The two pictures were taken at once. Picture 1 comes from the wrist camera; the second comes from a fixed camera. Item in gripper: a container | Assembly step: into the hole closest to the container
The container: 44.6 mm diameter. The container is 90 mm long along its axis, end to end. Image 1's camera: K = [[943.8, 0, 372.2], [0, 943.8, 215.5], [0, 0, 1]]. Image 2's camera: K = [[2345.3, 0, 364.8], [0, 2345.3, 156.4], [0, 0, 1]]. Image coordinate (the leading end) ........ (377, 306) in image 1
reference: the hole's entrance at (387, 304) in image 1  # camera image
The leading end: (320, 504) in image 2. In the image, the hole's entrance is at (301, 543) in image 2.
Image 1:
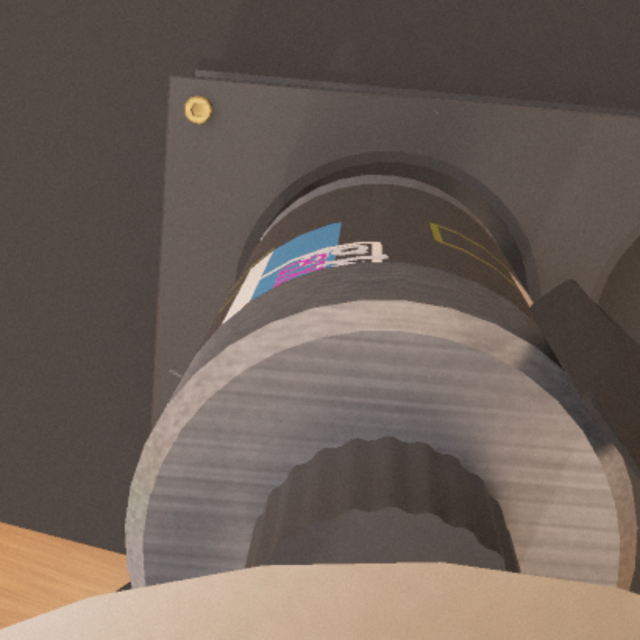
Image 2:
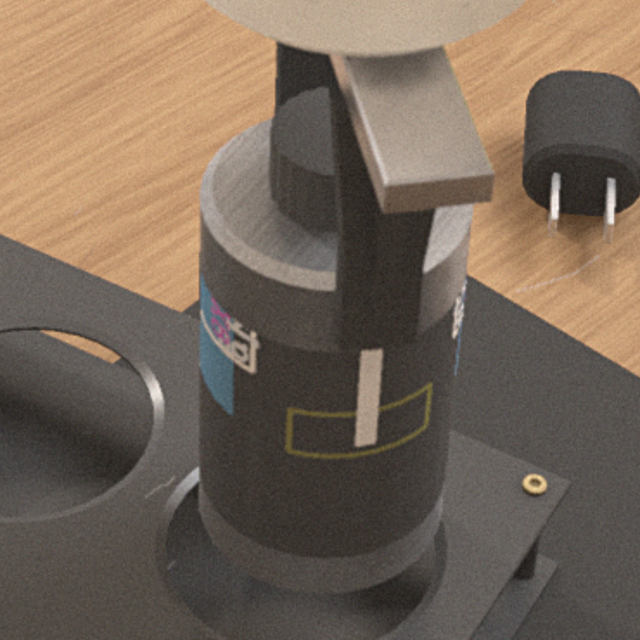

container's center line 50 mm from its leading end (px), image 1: (379, 427)
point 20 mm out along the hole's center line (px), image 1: (389, 339)
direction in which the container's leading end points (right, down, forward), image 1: [0.00, -0.18, 0.98]
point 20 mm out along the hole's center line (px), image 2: (304, 471)
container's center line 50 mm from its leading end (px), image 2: (330, 309)
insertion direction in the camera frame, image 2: [-0.05, 0.76, 0.65]
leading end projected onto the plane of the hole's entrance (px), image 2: (318, 541)
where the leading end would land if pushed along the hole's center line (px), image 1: (376, 289)

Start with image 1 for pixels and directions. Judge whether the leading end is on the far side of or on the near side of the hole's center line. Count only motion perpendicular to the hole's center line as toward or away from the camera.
near side

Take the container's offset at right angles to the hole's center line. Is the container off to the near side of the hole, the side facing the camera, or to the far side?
near

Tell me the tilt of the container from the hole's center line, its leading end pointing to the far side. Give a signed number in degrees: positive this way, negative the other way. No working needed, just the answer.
0
